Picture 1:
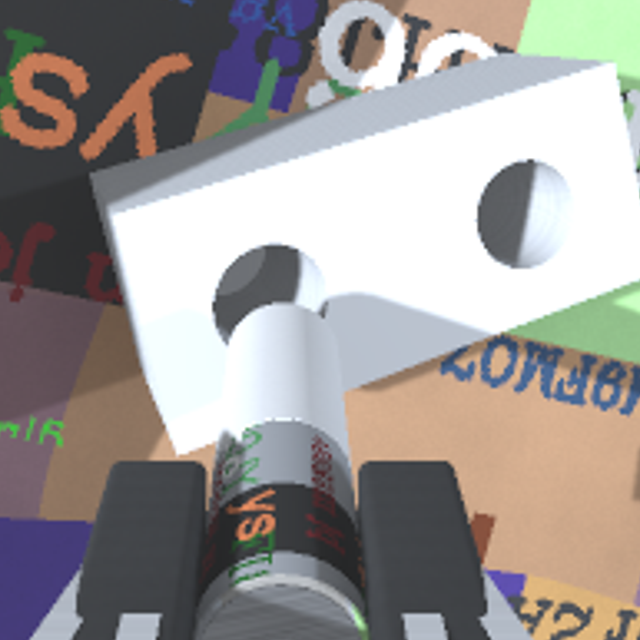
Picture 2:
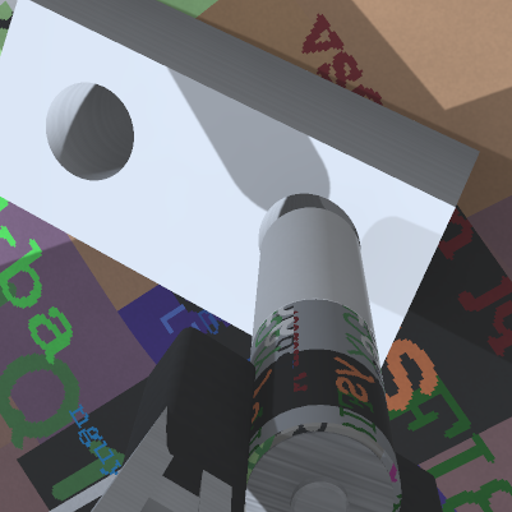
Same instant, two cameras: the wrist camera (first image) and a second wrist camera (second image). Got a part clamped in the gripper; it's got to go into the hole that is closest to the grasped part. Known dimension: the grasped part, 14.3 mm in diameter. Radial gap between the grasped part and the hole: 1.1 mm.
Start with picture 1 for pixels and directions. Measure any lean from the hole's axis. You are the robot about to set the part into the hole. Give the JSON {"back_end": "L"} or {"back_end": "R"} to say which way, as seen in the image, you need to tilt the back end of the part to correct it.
{"back_end": "R"}
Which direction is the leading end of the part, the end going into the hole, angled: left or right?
right
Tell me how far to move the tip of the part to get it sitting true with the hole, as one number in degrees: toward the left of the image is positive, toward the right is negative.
16.4°
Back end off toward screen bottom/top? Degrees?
Toward screen bottom, 7.5°
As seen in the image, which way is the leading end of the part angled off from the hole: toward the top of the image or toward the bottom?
top
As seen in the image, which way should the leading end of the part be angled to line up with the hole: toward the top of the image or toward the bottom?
bottom
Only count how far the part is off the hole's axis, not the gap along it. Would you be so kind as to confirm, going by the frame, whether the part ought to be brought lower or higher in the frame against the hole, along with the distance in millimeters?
Higher, 3.8 mm
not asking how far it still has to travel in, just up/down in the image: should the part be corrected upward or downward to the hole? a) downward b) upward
b
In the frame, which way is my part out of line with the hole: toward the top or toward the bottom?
bottom
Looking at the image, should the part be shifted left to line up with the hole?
No
